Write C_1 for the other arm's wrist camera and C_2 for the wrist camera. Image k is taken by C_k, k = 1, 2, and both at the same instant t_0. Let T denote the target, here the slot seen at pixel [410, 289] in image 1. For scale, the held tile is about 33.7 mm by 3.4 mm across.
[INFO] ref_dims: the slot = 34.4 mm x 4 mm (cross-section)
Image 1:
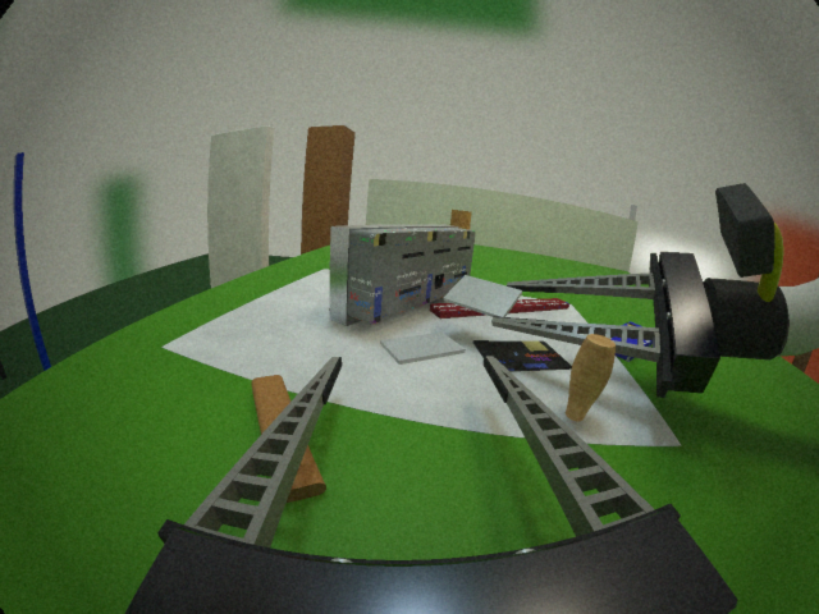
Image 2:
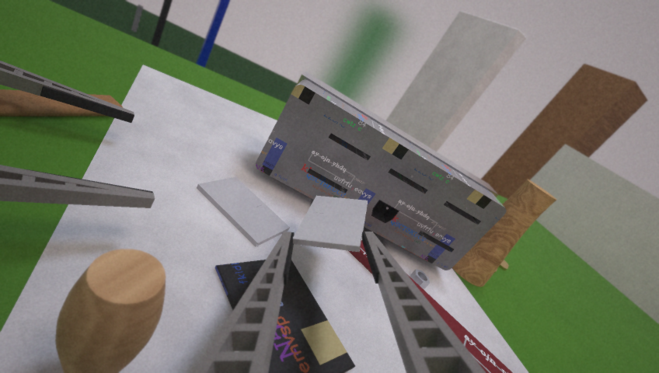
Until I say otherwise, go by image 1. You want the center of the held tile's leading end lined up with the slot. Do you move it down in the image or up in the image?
Down

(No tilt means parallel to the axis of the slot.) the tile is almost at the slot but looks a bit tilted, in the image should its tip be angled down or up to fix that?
its tip should be angled down.

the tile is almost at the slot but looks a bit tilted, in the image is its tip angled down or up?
its tip is angled up.

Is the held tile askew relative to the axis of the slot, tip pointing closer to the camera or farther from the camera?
Farther

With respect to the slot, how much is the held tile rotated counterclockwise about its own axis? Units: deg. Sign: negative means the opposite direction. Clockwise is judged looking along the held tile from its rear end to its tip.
+29

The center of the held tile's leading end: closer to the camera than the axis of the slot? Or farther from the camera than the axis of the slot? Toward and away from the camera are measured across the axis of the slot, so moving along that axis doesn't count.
Farther

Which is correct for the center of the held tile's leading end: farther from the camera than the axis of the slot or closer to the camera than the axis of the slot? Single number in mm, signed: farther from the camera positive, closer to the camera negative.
+4.3
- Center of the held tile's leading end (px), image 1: (454, 287)
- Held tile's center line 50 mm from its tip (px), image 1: (506, 302)
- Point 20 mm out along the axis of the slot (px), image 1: (428, 295)
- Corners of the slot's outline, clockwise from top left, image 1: (399, 291), (420, 284), (420, 288), (399, 295)
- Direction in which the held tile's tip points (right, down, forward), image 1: [-0.74, -0.28, 0.61]
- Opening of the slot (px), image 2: (327, 181)
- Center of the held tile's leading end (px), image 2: (341, 200)
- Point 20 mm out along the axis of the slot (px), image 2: (325, 192)
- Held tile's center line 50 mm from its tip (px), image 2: (327, 239)
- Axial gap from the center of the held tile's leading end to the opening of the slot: 40.4 mm
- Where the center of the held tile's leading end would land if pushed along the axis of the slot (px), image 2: (343, 175)
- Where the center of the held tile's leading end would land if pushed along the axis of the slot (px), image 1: (416, 277)

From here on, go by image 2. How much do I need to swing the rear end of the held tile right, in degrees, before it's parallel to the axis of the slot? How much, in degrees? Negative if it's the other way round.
+7

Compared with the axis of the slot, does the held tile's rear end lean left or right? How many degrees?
Left, 7°
